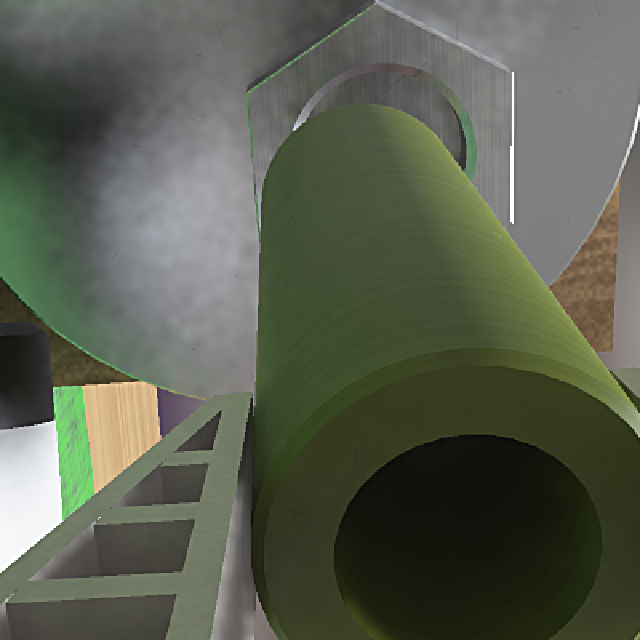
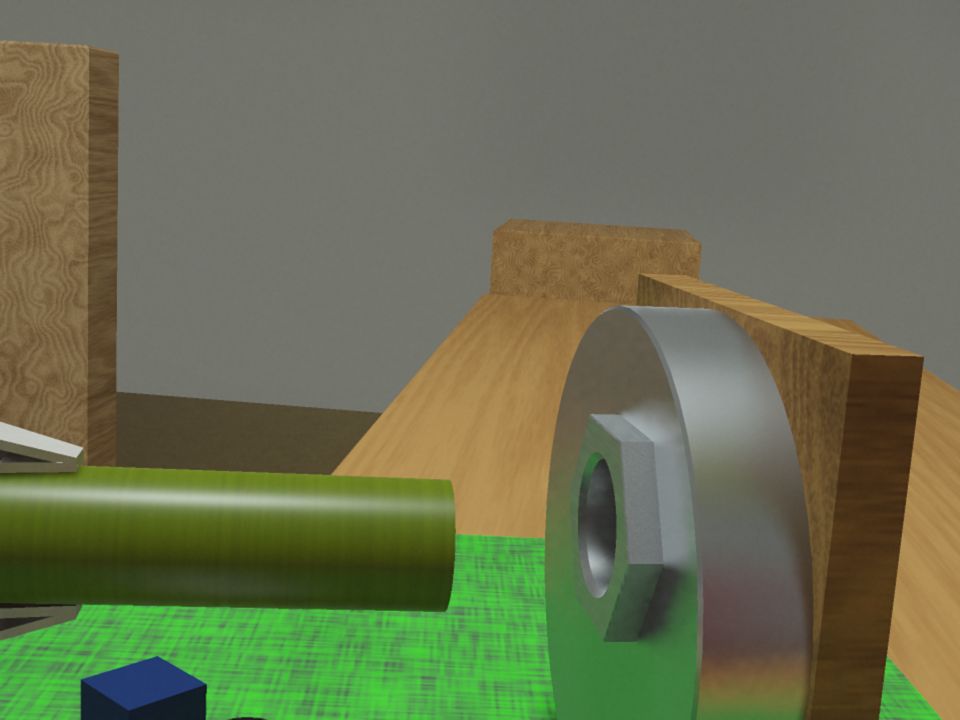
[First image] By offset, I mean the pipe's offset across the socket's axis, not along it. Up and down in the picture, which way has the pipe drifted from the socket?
Up
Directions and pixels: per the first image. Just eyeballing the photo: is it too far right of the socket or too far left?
It's too far left.
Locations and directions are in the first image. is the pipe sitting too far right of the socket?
no
